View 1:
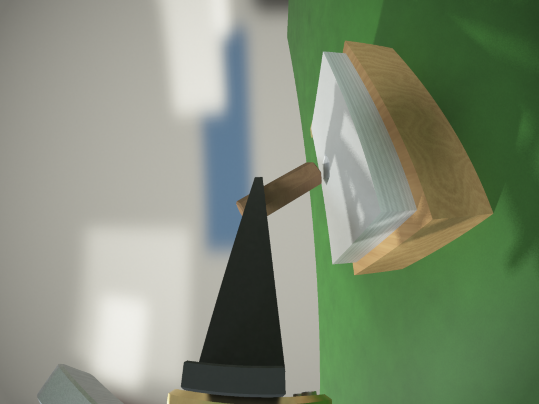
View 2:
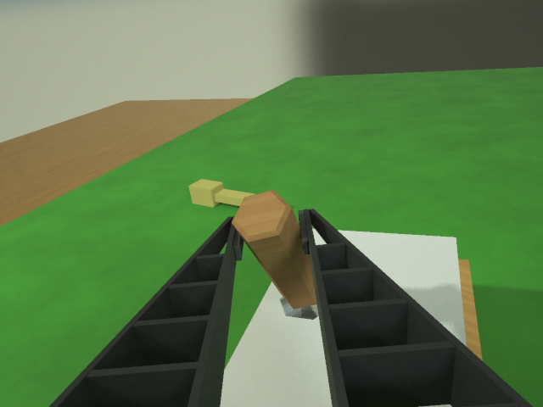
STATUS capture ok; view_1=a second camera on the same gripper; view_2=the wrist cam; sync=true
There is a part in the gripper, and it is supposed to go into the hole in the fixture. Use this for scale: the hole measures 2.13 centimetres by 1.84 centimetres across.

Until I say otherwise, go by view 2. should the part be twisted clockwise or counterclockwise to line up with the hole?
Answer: clockwise

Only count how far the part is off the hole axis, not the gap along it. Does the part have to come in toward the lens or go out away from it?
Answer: out

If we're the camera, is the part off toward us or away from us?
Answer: toward us

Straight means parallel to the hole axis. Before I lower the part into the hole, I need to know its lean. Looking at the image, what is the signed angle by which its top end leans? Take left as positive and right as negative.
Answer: 10°

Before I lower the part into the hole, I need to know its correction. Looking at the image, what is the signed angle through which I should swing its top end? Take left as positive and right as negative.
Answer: -10°

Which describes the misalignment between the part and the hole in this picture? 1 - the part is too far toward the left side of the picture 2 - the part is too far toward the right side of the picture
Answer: 1

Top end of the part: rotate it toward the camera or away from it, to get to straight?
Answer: Away

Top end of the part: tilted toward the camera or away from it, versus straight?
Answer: Toward

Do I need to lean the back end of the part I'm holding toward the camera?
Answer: No.
